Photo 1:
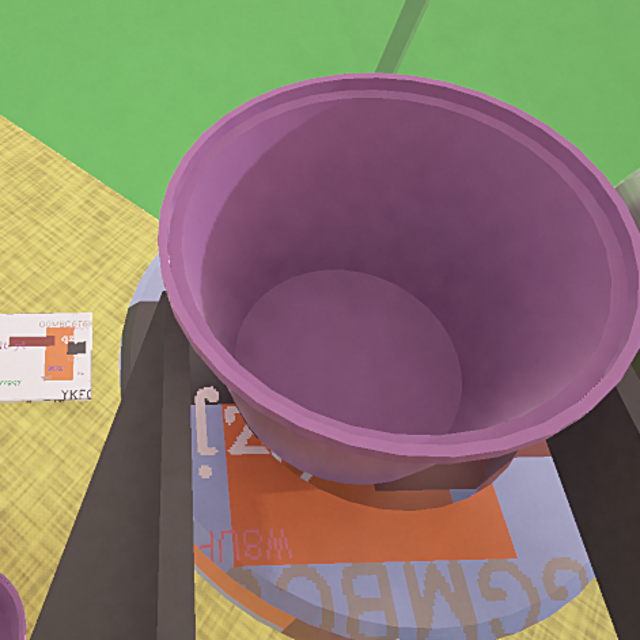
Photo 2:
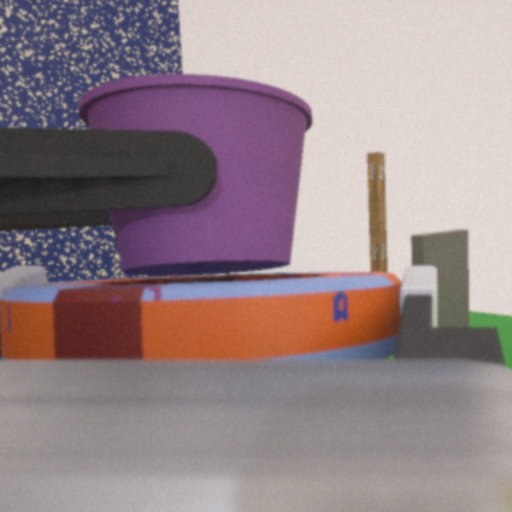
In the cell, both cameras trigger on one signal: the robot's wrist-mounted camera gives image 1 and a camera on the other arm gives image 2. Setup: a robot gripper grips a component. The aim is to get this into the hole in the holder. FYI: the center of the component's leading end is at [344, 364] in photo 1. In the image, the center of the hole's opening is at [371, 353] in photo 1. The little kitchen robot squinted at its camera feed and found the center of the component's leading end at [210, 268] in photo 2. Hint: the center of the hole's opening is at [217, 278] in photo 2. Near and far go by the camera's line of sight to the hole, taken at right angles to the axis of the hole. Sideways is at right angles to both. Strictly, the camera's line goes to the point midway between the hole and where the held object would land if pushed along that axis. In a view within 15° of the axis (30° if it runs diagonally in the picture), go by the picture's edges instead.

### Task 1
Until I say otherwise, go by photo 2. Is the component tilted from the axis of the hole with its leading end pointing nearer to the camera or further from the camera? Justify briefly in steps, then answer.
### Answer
If it were straight, the component would be seen about 89° from end-on
It's seen about 95° from end-on
Its rear end leans 95 - 89 = 6° further from the camera, so its leading end points nearer to the camera
=> nearer
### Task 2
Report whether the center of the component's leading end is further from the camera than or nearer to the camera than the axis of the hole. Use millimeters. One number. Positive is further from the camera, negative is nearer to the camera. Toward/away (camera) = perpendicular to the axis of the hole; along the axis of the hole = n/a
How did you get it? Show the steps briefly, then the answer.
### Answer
Photo 2: leading end at [210, 268], hole at [217, 278]
Photo 1: leading end at [344, 364], hole at [371, 353]
Let g be the gap along the axis, d the offset away from photo 2's camera, and s the offset to the right in photo 2
s ≈ -1.6 mm
In photo 2 it looks 2.3 mm out along the axis: 1.0 g + 0.03 d = 2.3
In photo 1 it looks -3.5 mm out along the axis: 0.54 g - 0.64 d + 0.55 s = -3.5
Solving: g = 2.1 mm, d = 5.9 mm
=> 5.9
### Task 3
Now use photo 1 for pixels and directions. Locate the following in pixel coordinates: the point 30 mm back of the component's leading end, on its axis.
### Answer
[377, 252]
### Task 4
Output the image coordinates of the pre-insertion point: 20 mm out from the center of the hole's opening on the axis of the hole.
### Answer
[408, 280]
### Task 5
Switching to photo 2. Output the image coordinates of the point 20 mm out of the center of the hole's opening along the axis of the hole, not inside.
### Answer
[215, 186]
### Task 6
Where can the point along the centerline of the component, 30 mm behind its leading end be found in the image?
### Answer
[203, 137]
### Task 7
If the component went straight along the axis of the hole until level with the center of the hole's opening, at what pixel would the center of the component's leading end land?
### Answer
[210, 277]
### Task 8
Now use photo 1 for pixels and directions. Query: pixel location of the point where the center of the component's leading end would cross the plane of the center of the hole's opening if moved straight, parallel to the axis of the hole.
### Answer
[341, 371]
